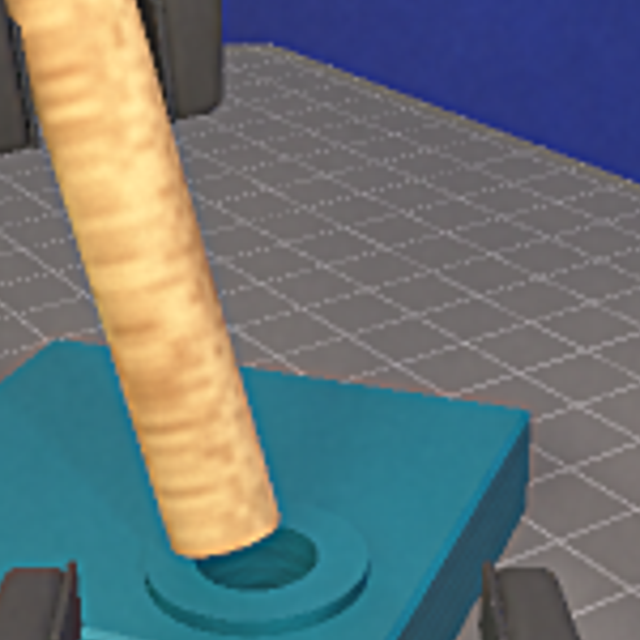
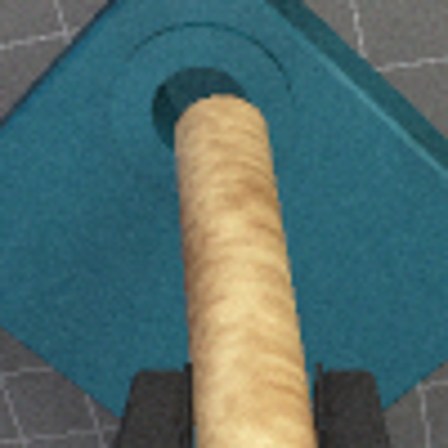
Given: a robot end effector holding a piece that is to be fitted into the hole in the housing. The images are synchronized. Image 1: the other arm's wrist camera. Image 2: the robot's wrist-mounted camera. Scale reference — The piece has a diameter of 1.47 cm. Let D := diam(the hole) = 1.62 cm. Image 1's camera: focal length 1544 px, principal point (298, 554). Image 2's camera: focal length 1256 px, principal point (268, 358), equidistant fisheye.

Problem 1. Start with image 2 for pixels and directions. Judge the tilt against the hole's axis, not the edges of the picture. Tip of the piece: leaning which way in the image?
Left
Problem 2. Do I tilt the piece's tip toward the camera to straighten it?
No.
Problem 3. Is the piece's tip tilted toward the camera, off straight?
Yes.
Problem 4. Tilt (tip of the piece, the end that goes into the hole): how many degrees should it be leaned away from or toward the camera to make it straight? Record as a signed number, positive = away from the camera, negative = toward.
11°
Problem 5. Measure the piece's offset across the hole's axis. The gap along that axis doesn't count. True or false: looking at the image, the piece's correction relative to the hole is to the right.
False
